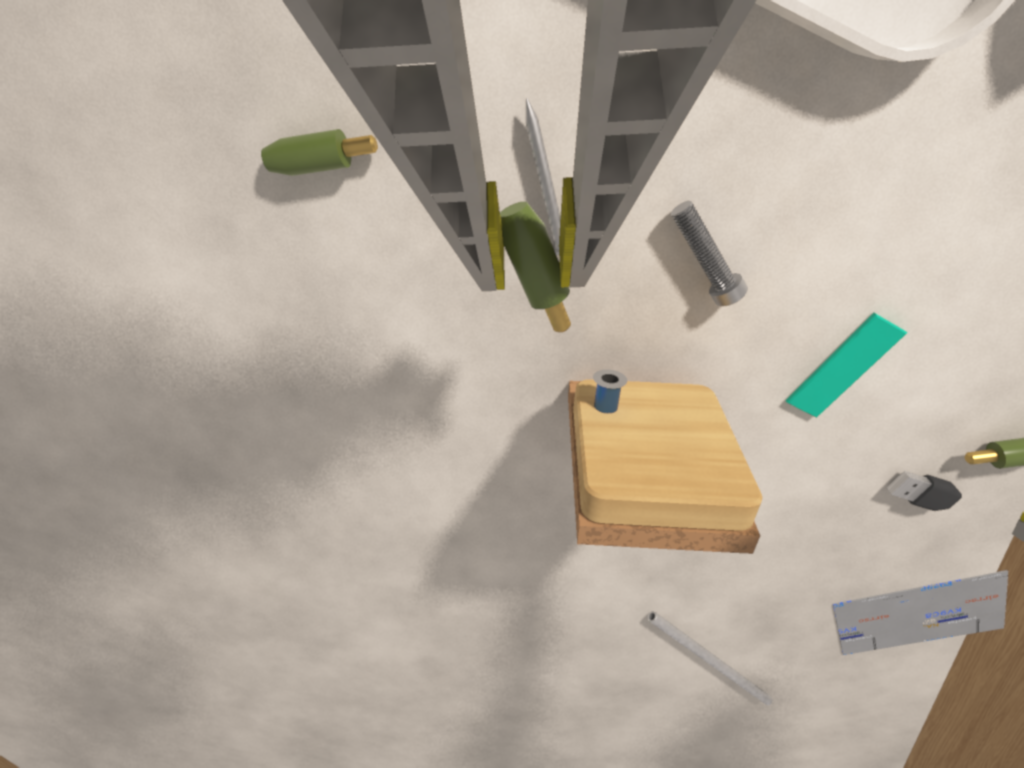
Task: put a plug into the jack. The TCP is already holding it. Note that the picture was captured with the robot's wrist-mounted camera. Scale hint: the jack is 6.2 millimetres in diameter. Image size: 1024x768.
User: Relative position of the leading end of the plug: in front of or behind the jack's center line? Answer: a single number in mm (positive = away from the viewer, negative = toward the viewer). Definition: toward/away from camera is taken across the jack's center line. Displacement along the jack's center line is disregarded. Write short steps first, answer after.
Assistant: Tip at [563, 328], jack at [610, 378]
Gap along the axis ≈ 28.9 mm
Pushed straight in, it lands at [556, 408]
Its miss has a component of 36.3 px toward the viewer
Scale that way ≈ 1.69 px/mm
Offset = 36.3 / 1.69 = 21.5 mm
=> -21.5
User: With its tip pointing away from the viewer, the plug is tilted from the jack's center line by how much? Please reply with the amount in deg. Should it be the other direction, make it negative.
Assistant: 7
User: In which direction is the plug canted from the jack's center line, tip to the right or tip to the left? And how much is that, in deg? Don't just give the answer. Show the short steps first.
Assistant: Tip at [563, 328]
30 mm back along its center line: [524, 236]
If it were straight, that would be at [571, 225]
The difference has a component of 45.4 px to the left
At about 3.85 px/mm, that's 45.4 / 3.85 = 11.8 mm
Its tail end leans asin(11.8 / 30) = 23° that way, so its tip points to the right
=> 23° right
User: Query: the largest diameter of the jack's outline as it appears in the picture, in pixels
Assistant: 18
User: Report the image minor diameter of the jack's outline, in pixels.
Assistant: 9
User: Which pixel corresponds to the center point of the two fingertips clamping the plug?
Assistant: [532, 267]
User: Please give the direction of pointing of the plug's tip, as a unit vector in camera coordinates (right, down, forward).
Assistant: [0.38, 0.74, 0.55]
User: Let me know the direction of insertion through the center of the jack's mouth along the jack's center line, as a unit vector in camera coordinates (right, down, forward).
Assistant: [-0.03, 0.83, 0.55]
